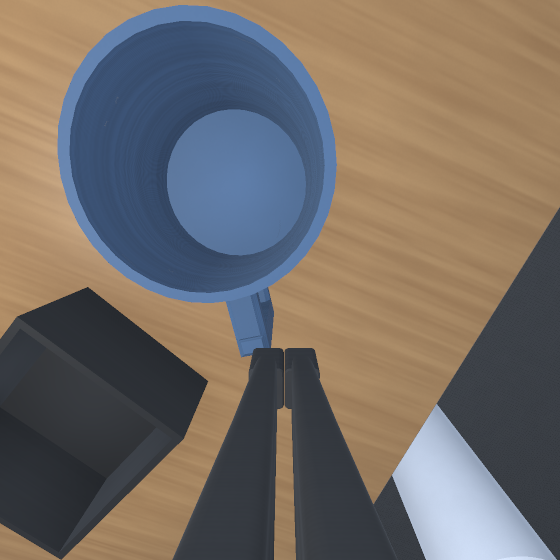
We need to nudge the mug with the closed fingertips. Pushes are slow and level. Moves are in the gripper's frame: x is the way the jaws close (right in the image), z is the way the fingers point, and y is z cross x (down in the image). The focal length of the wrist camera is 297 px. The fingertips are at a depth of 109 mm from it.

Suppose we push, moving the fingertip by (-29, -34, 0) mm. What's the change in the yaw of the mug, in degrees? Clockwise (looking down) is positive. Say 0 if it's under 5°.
16

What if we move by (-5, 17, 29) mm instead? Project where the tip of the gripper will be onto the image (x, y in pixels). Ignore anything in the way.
(273, 366)

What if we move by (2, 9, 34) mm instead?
(287, 345)

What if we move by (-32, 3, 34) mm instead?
(218, 334)

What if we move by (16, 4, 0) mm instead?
(328, 376)
